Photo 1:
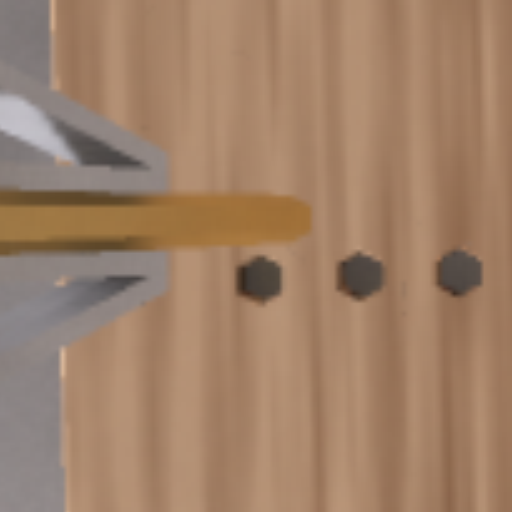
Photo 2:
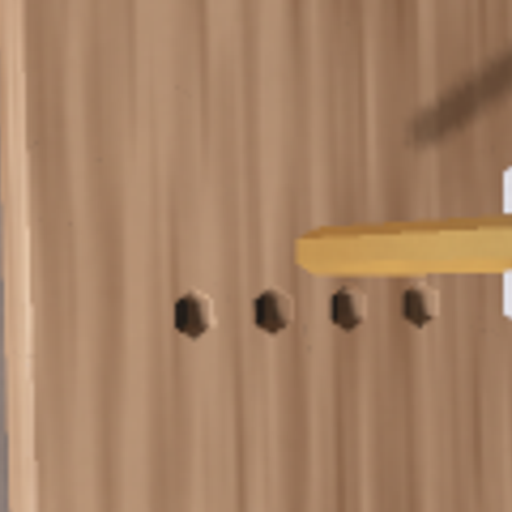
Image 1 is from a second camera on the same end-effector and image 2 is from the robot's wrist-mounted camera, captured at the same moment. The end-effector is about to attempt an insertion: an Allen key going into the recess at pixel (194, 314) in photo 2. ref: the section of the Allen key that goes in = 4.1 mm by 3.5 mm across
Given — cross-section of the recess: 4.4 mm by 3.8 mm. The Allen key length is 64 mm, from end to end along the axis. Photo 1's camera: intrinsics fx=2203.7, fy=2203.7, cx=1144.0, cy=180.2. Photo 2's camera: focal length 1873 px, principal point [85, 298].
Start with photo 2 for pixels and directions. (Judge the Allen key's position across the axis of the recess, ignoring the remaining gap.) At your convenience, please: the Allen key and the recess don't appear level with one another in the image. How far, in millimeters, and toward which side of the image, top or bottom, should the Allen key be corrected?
Toward the bottom, 5.4 mm
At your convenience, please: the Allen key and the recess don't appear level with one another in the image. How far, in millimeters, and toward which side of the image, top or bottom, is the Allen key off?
Toward the top, 5.4 mm
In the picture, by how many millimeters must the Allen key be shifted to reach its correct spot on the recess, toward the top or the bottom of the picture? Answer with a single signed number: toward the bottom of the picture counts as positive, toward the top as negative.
+5.4 mm
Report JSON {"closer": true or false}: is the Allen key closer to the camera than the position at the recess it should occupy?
{"closer": false}
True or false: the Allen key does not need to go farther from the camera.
True
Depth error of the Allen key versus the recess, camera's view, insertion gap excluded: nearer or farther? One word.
farther
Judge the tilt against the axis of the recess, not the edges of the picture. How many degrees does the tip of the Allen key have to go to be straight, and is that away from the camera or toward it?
9°, toward the camera
